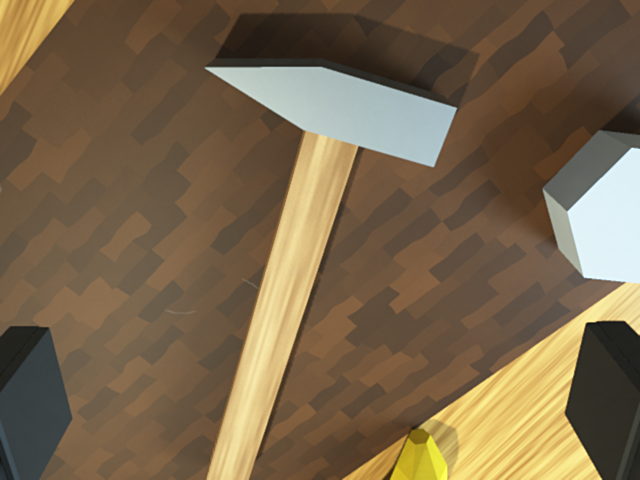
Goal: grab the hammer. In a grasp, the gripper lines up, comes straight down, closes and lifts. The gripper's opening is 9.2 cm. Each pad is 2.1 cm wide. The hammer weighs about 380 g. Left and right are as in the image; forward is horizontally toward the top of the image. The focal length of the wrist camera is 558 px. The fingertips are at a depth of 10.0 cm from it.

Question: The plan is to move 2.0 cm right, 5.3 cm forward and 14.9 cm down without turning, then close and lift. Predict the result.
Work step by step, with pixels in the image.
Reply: Open fingertips: (247, 10) and (488, 9)
Their height above the table: 0.4 cm
Way in: clear.
Between the pads: nothing. They close 0.8 cm to the side of it.
Answer: The fingers miss it, and close on air.

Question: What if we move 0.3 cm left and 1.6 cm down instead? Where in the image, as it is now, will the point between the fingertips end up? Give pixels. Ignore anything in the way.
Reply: (305, 321)

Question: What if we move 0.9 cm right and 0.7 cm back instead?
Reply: (369, 403)
